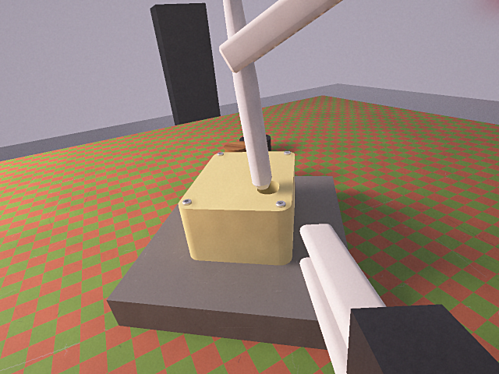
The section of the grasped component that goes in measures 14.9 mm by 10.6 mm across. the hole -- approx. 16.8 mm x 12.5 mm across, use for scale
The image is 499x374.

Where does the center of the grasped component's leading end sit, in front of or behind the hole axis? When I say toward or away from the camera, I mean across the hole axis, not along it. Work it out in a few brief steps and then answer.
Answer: Lower end at [263, 185], hole at [268, 187]
Gap along the axis ≈ 2.4 mm
Pushed straight in, it lands at [263, 189]
Its miss has a component of 2.0 px toward the viewer
Scale that way ≈ 0.82 px/mm
Offset = 2.0 / 0.82 = 2.4 mm
Final answer: in front

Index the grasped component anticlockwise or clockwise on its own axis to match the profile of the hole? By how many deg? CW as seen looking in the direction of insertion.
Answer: anticlockwise, 1°

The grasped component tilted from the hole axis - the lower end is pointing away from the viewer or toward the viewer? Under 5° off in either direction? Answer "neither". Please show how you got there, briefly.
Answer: If it were straight, the grasped component would be seen about 62° from end-on
It's seen about 63° from end-on
Its tail end leans 63 - 62 = 1° away from the viewer, so its lower end points toward the viewer
Final answer: neither

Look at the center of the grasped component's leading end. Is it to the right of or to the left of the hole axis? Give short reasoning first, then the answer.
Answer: Lower end at [263, 185], hole at [268, 187]
Gap along the axis ≈ 2.4 mm
Pushed straight in, it lands at [263, 189]
Its miss has a component of 5.0 px to the left
Scale that way ≈ 1.72 px/mm
Offset = 5.0 / 1.72 = 2.9 mm
Final answer: left

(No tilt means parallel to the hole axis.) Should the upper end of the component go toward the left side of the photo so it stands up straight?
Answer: No

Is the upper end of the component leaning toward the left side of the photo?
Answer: Yes
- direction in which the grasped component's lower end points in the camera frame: [0.17, 0.87, 0.46]
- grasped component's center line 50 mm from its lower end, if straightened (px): [257, 96]
